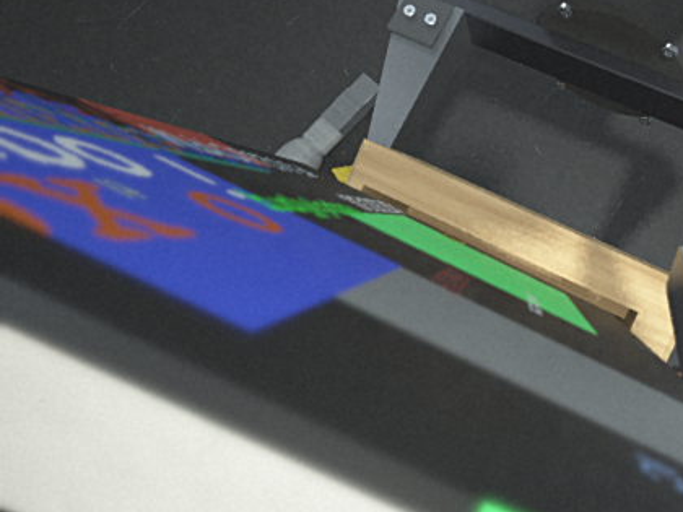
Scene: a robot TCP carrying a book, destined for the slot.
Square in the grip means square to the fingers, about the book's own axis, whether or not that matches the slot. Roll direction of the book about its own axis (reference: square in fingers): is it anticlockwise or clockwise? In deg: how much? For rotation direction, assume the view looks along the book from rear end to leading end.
Clockwise, 25 degrees

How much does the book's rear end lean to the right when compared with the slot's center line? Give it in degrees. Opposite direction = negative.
11

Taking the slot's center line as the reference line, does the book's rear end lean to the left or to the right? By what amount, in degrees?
Right, 11 degrees

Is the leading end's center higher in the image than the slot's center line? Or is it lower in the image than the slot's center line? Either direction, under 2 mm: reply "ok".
Higher

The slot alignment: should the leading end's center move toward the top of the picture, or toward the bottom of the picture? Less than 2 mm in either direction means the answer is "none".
Down

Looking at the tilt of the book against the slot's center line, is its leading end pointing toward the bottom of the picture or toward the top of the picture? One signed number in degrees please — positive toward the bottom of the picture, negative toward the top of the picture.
-1

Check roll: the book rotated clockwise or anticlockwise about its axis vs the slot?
Clockwise
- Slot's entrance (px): (489, 259)
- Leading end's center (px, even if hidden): (451, 251)
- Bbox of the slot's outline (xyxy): [352, 184, 638, 340]
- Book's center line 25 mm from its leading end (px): (439, 257)

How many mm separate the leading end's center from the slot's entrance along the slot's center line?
Hard to tell from nearly end-on: roughly 4 to 20 mm. A side view would settle it.
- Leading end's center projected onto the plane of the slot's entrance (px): (469, 249)
